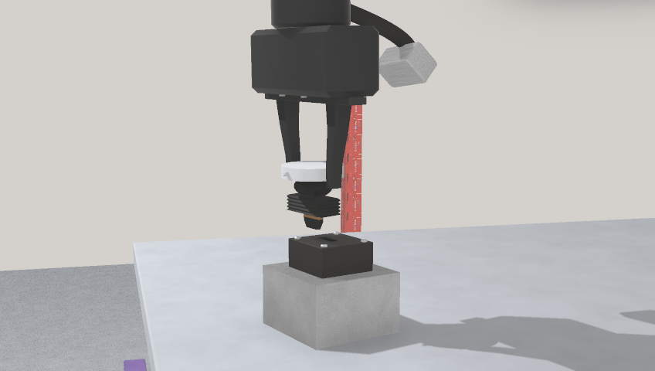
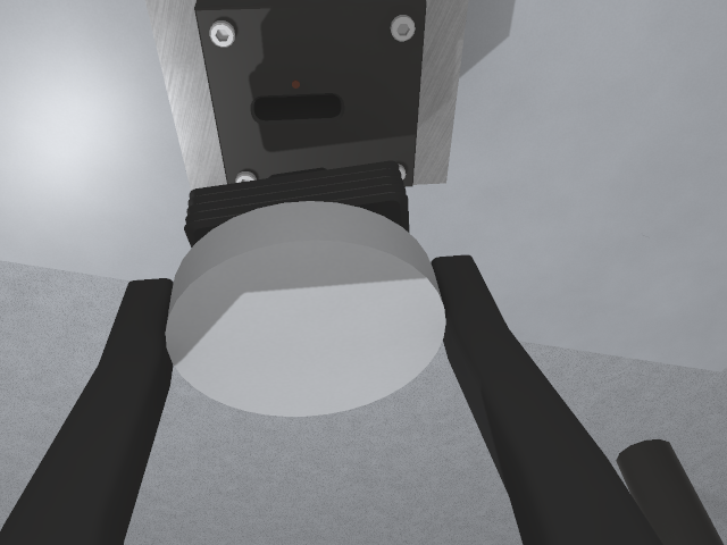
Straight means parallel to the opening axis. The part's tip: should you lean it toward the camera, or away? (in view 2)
away
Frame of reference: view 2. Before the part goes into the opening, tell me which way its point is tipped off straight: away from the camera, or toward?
Toward
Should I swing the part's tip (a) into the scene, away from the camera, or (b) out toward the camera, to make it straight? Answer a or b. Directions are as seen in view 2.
a
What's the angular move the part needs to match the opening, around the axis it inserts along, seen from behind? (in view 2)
6 degrees clockwise
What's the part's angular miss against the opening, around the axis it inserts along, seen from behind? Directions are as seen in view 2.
6 degrees counterclockwise
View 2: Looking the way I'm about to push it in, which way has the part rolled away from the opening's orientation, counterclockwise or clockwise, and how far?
Counterclockwise, 6°.
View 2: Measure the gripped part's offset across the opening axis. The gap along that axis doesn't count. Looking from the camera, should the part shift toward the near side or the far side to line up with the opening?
Near side
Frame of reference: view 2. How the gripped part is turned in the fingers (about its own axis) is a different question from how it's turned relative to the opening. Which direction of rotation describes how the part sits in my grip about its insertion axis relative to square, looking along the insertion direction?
Counterclockwise
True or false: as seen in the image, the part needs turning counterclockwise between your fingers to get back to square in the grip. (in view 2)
False
